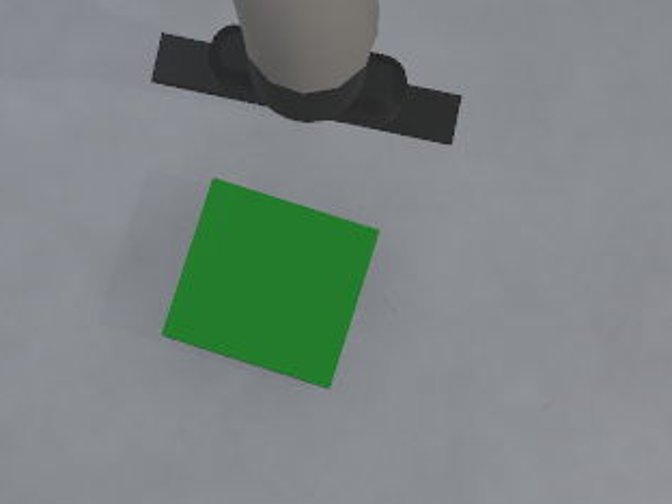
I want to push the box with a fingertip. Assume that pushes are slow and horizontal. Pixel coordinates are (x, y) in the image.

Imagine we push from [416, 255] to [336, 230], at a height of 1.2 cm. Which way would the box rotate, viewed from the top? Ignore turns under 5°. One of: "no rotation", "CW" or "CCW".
CCW
